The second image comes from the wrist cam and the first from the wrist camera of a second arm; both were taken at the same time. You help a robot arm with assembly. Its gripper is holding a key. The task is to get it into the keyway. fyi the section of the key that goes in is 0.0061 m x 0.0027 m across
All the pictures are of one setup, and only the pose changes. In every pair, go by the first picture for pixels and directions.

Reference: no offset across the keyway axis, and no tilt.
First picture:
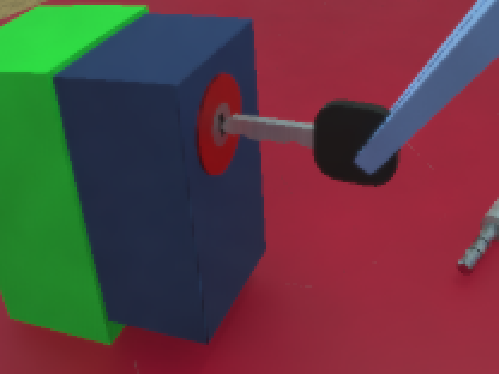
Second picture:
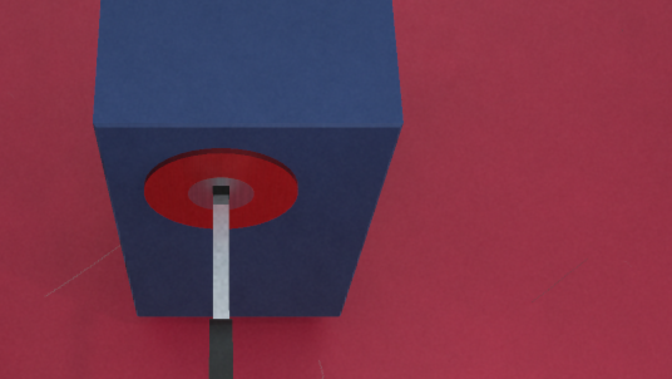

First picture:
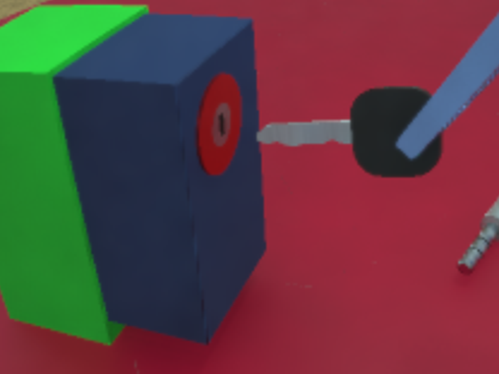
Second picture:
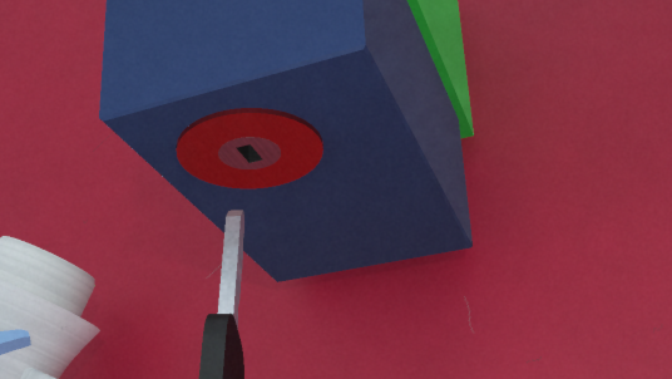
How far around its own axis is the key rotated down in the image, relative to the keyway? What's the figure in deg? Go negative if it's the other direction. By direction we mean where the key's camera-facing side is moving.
-16.4
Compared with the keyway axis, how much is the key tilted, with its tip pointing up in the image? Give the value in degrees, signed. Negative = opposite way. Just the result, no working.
-9.9
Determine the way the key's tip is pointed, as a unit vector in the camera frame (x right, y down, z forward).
[-0.90, -0.07, 0.44]

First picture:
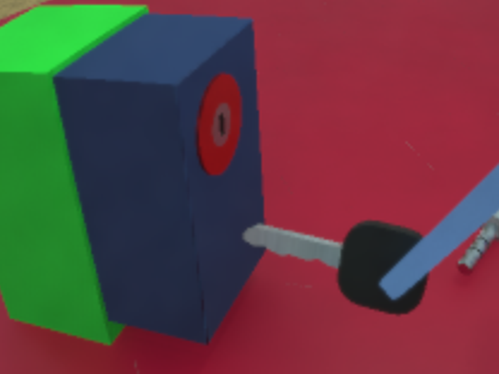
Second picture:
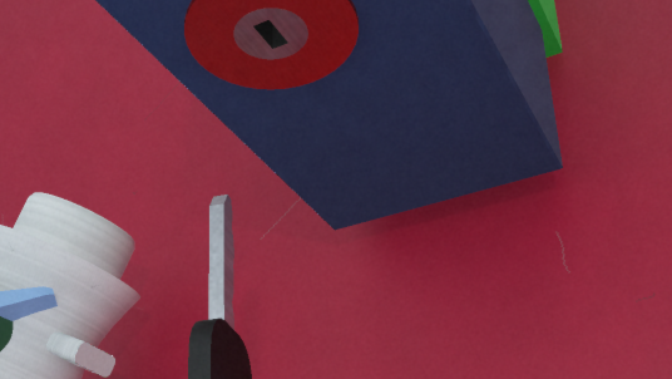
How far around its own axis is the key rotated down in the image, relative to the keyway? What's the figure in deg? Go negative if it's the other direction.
-13.9
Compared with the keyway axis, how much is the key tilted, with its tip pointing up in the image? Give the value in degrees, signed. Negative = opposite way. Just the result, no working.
+2.8
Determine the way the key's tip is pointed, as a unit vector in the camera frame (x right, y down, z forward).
[-0.93, -0.26, 0.28]

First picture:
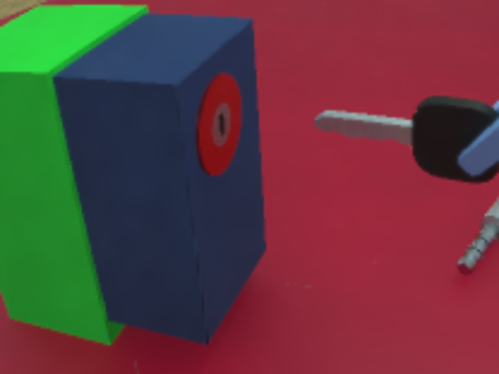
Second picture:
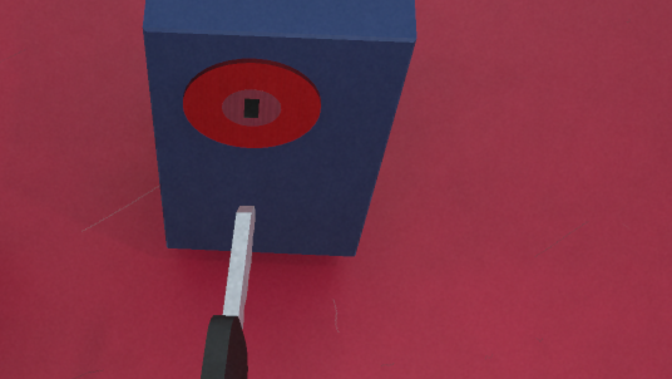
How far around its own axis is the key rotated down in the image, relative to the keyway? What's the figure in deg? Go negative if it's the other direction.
+8.9
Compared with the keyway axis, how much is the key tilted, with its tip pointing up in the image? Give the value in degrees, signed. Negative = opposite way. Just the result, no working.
-1.3
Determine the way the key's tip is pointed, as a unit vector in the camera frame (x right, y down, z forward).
[-0.89, -0.21, 0.41]

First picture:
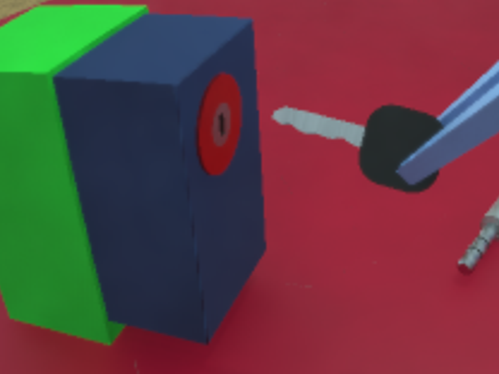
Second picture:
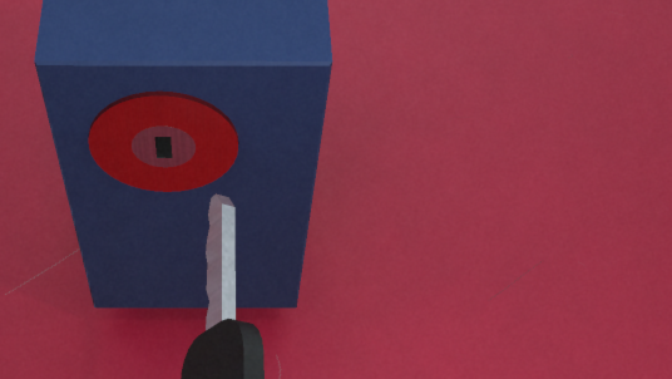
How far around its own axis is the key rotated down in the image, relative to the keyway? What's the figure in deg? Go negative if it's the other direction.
-29.3
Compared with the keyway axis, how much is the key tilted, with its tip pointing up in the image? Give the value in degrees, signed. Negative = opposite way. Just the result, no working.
+6.3
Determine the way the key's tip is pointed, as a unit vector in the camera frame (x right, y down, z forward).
[-0.92, -0.30, 0.23]
